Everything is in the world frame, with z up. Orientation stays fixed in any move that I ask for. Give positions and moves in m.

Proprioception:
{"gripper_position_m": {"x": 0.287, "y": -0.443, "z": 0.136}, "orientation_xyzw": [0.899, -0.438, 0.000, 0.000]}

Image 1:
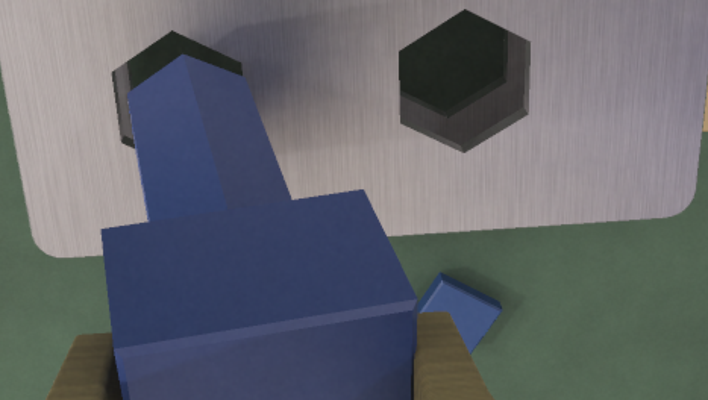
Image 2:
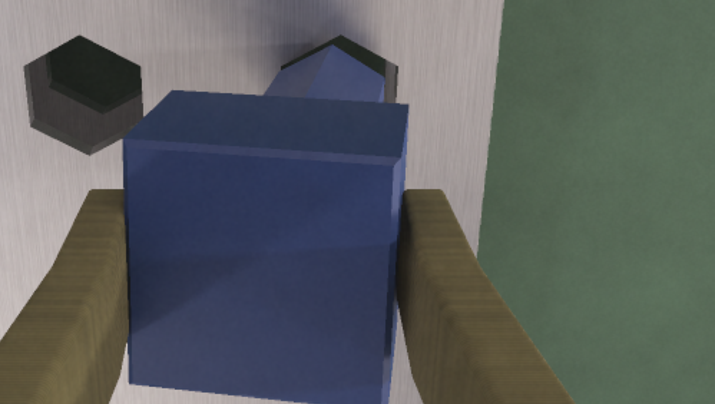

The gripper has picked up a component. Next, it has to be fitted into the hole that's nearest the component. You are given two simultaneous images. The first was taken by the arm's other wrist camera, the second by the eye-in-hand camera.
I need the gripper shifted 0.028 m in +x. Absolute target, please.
{"x": 0.315, "y": -0.443, "z": 0.136}
